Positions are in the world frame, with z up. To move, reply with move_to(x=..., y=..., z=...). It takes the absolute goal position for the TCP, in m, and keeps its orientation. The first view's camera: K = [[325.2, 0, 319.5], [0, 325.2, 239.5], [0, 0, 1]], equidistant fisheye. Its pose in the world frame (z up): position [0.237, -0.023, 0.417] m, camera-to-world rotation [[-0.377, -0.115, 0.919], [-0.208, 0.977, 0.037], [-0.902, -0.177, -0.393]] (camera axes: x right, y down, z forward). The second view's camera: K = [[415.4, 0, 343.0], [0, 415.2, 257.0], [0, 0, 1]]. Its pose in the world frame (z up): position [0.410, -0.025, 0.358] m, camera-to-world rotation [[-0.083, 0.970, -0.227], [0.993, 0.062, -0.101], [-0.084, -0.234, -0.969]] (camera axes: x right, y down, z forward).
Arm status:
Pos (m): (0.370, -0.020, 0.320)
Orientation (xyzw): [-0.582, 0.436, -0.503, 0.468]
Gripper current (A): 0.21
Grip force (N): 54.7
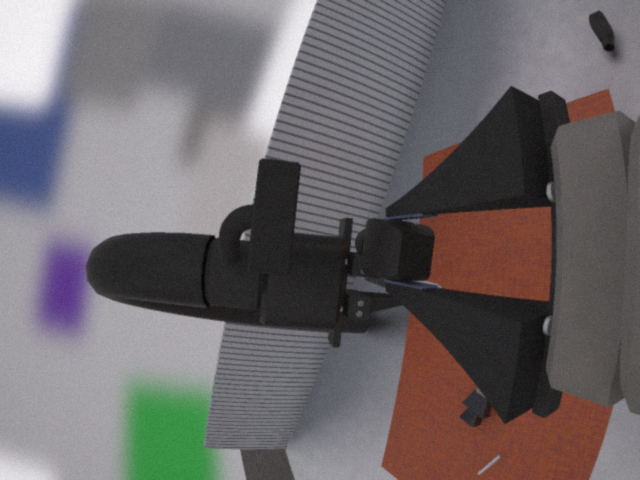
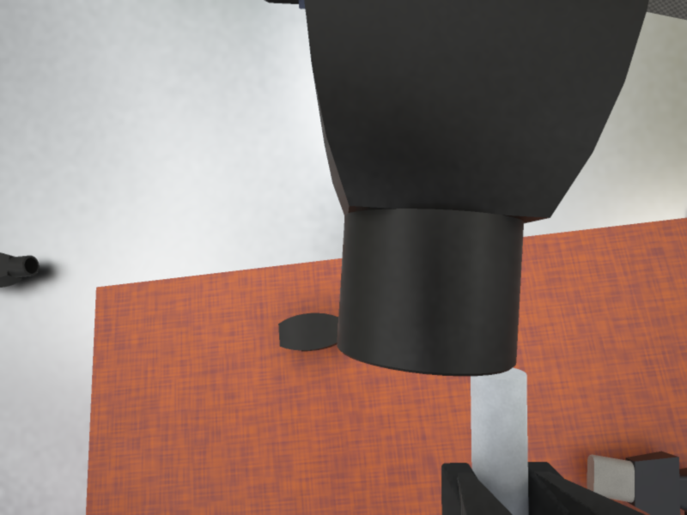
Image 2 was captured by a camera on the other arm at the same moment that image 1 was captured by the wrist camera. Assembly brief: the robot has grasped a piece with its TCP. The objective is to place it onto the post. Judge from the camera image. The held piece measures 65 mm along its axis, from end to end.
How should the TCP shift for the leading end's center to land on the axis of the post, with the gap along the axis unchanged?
move_to(x=0.353, y=0.005, z=0.257)
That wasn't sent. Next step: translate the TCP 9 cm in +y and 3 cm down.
move_to(x=0.370, y=0.070, z=0.290)
